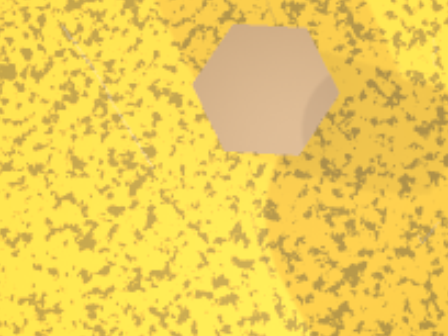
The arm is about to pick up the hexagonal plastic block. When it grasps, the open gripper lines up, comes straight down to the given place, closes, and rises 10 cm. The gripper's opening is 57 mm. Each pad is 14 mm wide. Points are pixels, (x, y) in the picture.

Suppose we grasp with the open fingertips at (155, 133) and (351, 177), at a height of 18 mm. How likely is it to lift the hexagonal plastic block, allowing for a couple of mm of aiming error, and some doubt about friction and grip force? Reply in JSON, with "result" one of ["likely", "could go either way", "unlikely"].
{"result": "could go either way"}
